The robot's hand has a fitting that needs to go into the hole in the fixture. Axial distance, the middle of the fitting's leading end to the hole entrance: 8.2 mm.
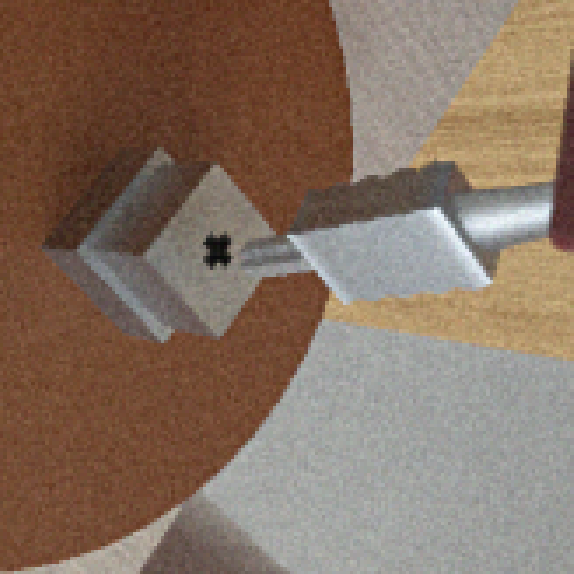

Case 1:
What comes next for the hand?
Swing the fitting's back end 12° down in the image and 9° towards the camera, pivoting on its tip. Move the fitting 1 mm up in the image and 1 mm away from the camera. Then slide it straight in.
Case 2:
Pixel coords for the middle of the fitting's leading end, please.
[248, 260]
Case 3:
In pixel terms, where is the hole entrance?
[218, 250]
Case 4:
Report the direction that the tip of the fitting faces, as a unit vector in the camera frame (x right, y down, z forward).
[-0.65, 0.19, 0.73]
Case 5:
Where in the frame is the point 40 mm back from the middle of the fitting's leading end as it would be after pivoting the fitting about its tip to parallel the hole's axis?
[481, 284]
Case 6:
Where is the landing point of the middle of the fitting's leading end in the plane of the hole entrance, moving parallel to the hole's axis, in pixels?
[213, 256]
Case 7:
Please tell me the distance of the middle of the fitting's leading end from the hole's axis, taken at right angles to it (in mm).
1 mm
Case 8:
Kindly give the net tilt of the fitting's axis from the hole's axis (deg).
15°
